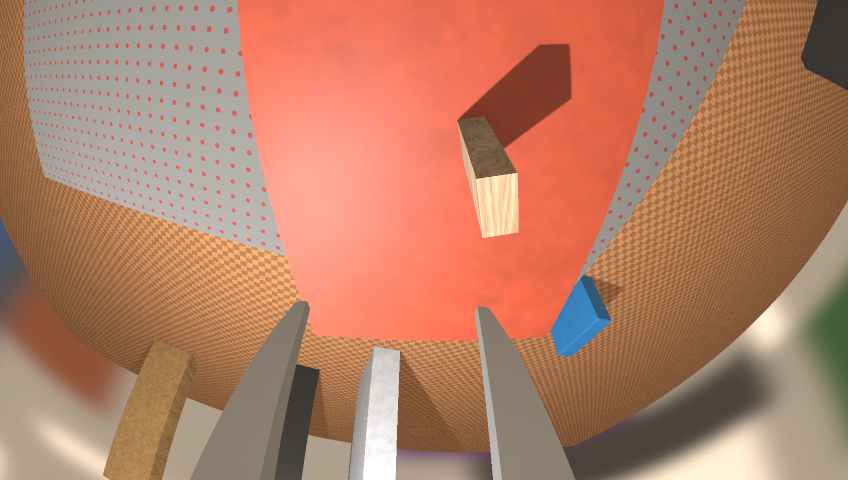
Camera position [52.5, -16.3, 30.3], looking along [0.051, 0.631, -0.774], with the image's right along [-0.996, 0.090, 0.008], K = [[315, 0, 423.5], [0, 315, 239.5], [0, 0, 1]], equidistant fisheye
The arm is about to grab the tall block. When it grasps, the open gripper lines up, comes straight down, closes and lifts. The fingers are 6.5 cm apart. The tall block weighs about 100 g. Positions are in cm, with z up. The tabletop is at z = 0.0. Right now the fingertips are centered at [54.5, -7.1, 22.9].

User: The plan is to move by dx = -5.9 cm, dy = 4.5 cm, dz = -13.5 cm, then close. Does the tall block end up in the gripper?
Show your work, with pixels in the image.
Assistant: Open fingertips: [444, 202] and [523, 205]
Their height above the table: 9.4 cm
Way in: clear.
The fingers overlap it by 3.1 cm from their tips.
Width at the pads: 3.0 cm
Once gripped, the pads press on it about 10° from head-on.
Weight: about 100 g
Center of mass: [484, 167], 1.7 cm horizontally from the middle of where it's gripped
The pads can hold that.
Answer: Yes
